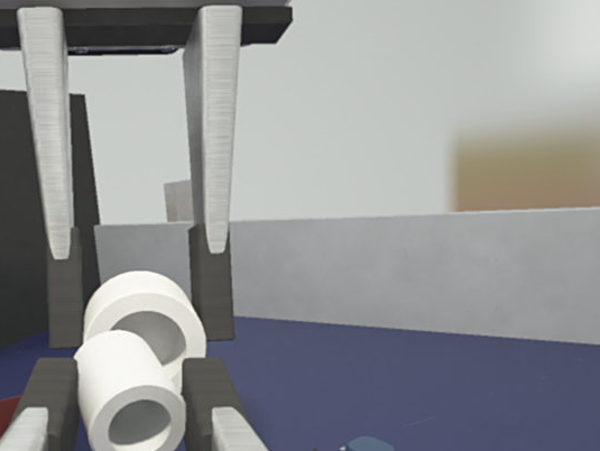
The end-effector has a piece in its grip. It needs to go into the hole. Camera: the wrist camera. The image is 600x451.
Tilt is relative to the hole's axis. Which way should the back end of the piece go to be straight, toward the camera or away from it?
Toward the camera, by 5°.
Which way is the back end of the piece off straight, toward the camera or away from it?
Away from the camera, by 5°.
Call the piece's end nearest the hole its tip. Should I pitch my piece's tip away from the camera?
Yes.
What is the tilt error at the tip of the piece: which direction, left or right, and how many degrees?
Left, 10°
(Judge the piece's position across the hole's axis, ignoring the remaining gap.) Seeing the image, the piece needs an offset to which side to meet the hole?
The right
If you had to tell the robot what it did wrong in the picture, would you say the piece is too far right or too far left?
I'd say it's too far left.
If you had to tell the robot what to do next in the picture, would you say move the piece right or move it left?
I'd say move it right.
